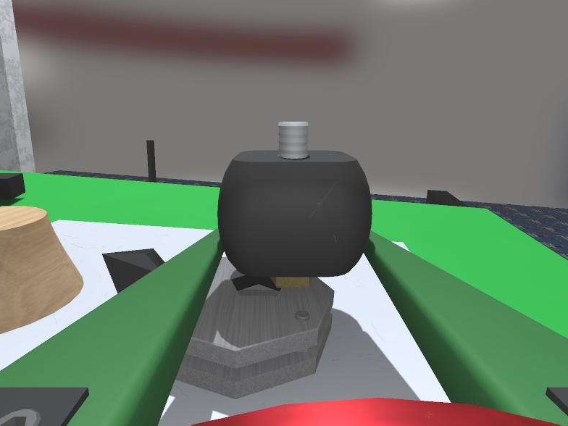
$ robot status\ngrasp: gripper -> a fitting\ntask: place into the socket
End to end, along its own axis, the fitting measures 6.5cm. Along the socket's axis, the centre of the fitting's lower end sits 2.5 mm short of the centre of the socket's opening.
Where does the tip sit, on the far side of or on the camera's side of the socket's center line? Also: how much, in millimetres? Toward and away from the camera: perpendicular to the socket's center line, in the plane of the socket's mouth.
2 mm to the far side
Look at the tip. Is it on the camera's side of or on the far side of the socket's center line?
far side
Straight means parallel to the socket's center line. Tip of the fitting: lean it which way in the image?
Left
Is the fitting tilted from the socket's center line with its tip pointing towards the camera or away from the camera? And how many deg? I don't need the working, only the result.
0.1° towards
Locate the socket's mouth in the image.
(258, 283)
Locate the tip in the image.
(291, 277)
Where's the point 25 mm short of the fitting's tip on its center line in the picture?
(292, 221)
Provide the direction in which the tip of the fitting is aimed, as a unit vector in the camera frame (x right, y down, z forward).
[0.00, 0.97, 0.25]
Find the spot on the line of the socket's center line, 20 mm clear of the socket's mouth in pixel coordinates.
(259, 239)
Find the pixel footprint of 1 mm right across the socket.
2.4
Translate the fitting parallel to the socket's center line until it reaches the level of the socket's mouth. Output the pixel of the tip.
(291, 283)
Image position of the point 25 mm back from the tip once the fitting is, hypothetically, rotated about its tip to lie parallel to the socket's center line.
(294, 221)
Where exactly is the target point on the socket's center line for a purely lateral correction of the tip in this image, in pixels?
(258, 278)
